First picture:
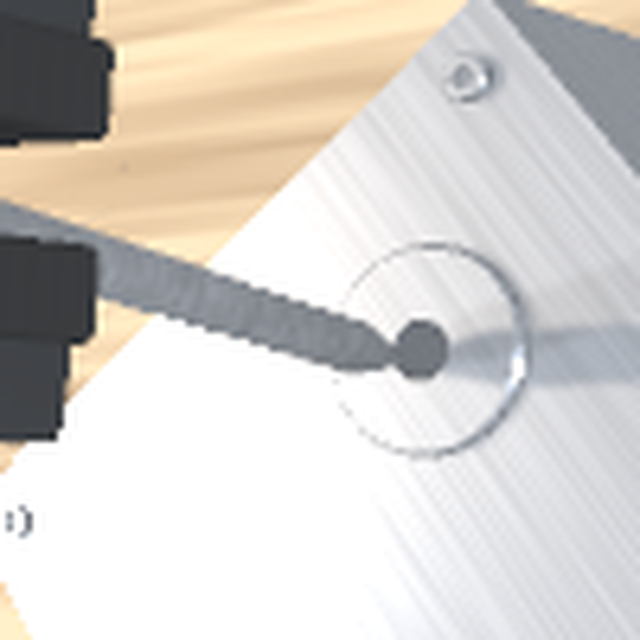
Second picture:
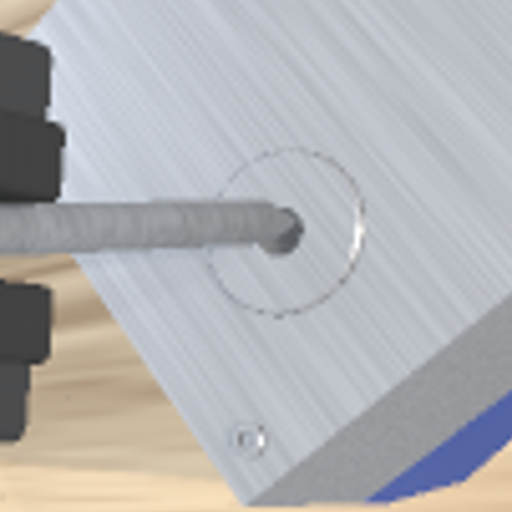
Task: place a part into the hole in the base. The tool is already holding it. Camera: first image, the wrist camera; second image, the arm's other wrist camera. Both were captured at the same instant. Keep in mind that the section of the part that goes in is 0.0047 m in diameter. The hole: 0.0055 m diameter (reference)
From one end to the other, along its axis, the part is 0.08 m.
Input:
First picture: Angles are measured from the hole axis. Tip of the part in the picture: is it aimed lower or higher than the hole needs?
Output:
lower
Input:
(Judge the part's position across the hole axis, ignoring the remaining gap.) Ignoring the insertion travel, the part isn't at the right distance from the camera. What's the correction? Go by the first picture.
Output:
Bring it closer to the camera.
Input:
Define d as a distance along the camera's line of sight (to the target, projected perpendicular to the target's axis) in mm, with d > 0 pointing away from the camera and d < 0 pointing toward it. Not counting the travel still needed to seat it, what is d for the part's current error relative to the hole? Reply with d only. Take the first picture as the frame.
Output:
2
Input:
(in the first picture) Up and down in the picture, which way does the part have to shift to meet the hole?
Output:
Up
